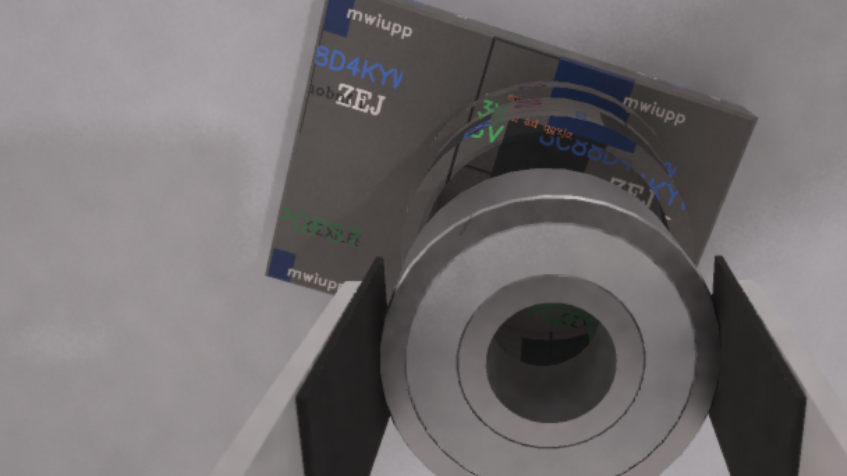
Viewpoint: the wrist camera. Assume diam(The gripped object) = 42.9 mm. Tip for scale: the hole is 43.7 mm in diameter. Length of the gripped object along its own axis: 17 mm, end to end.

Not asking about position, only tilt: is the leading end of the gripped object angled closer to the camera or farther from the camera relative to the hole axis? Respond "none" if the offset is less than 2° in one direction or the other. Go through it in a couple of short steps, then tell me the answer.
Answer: Leading end at (544, 314)
10 mm back along its center line: (548, 341)
If it were straight, that would be at (543, 345)
The difference has a component of 4.1 px closer to the camera
At about 6.79 px/mm, that's 4.1 / 6.79 = 0.6 mm
Its back end leans asin(0.6 / 10) = 3° that way, so its leading end points farther from the camera
Answer: farther

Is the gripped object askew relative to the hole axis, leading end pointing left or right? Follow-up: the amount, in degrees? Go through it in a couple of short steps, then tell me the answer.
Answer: Leading end at (544, 314)
10 mm back along its center line: (548, 341)
If it were straight, that would be at (543, 345)
The difference has a component of 4.2 px right
At about 7.53 px/mm, that's 4.2 / 7.53 = 0.6 mm
Its back end leans asin(0.6 / 10) = 3° that way, so its leading end points left
Answer: 3° left

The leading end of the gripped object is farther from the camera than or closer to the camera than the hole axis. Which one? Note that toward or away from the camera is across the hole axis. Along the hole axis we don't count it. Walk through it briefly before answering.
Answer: Leading end at (544, 314), hole at (546, 260)
Gap along the axis ≈ 24.7 mm
Pushed straight in, it lands at (544, 255)
Its miss has a component of 5.6 px closer to the camera
Scale that way ≈ 5.39 px/mm
Offset = 5.6 / 5.39 = 1.0 mm
Answer: closer
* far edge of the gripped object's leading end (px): (543, 446)
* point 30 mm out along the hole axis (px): (546, 336)
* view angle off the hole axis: 21°
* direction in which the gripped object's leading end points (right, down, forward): [-0.03, -0.27, 0.96]
